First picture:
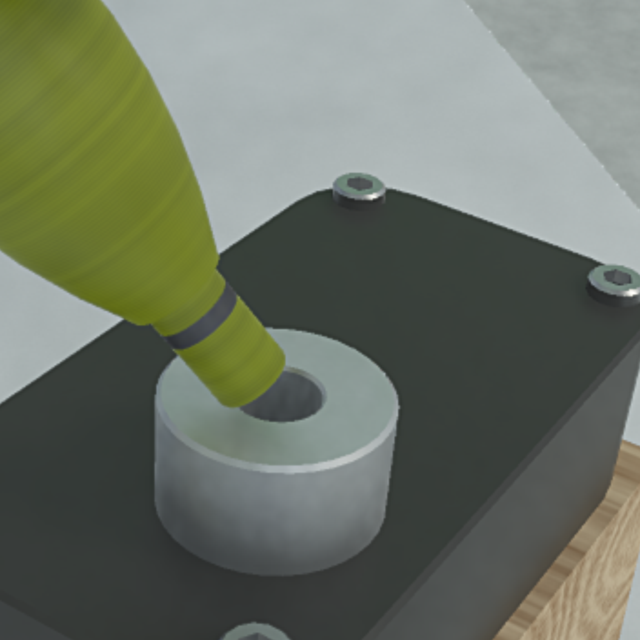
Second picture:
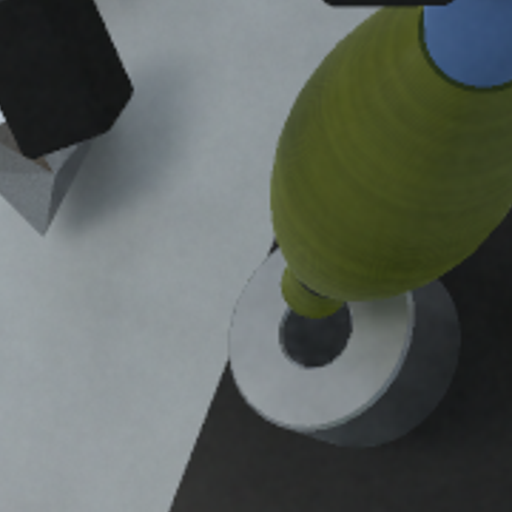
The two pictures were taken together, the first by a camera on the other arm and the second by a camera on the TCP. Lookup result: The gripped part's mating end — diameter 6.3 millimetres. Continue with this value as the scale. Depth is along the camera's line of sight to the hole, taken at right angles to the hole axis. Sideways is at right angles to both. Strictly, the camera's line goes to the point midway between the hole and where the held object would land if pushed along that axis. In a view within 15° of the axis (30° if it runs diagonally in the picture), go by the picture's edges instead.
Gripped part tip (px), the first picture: (254, 379)
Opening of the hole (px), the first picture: (278, 392)
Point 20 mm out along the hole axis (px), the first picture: (294, 166)
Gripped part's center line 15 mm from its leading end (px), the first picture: (130, 234)
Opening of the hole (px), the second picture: (315, 329)
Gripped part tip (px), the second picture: (314, 286)
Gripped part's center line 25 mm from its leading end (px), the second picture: (381, 184)
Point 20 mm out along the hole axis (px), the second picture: (204, 280)
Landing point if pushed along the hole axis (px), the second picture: (330, 294)
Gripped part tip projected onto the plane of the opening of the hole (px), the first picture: (252, 412)
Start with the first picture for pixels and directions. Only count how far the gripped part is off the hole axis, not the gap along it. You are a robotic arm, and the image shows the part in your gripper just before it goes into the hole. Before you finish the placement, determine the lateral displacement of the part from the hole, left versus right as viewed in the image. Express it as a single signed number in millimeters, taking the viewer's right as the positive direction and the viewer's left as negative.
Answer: -1.9 mm
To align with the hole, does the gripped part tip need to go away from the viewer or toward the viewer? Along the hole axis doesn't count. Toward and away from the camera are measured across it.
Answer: Away
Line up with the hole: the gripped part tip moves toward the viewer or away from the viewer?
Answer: Away
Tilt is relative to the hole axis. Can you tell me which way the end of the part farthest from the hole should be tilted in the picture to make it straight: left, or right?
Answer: Right
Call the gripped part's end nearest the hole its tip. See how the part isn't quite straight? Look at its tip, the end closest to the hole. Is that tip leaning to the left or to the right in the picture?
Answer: Right
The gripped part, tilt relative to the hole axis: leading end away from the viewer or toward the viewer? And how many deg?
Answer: 3° toward
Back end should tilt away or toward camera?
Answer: toward
